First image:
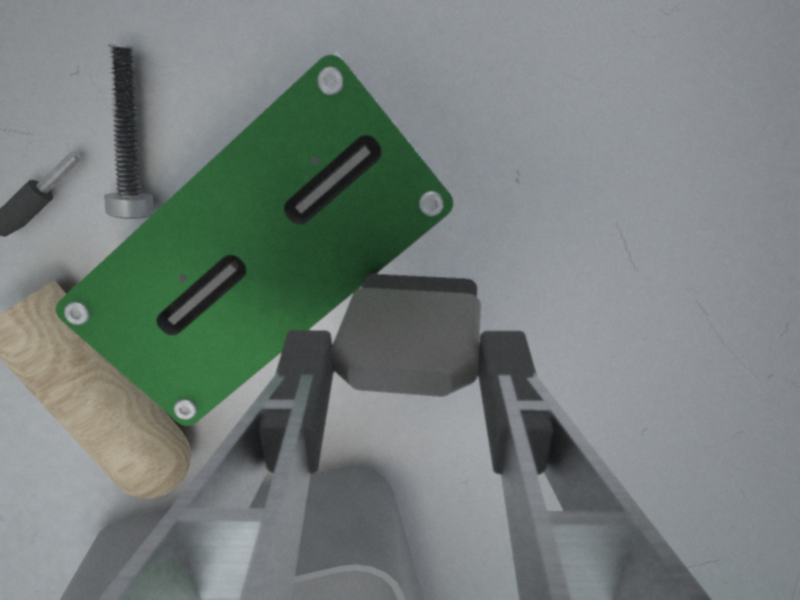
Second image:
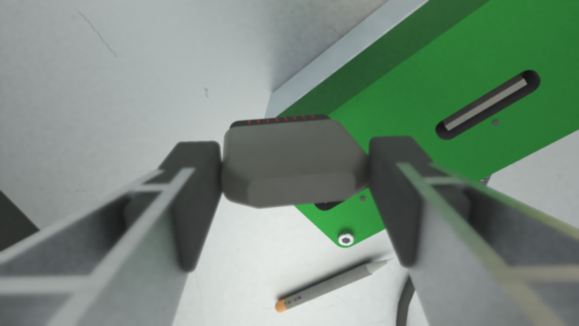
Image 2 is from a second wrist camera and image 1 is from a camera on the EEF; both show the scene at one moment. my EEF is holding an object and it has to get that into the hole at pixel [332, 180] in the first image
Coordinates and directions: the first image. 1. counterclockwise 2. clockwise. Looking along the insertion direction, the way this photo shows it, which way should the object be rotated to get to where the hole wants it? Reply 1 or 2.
1

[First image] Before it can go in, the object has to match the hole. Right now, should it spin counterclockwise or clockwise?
counterclockwise

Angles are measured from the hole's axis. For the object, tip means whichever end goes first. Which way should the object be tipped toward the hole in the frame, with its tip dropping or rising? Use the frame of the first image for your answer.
dropping

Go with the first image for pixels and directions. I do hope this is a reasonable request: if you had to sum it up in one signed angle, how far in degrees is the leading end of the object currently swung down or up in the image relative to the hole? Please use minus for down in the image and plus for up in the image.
+12°

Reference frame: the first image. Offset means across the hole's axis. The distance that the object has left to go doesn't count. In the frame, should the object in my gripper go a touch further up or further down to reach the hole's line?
up

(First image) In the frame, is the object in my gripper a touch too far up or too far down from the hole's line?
down

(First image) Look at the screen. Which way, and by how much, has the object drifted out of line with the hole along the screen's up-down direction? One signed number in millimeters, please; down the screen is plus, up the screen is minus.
+26.9 mm

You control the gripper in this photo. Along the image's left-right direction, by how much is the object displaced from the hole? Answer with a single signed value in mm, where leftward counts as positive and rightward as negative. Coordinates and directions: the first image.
-22.5 mm

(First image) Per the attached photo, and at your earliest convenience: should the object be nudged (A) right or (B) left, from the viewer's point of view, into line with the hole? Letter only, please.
B

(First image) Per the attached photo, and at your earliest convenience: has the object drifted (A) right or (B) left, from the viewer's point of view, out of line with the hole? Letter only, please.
A

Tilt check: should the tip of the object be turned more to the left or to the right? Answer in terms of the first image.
left

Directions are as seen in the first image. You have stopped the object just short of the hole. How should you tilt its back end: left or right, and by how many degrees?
Right, 12°
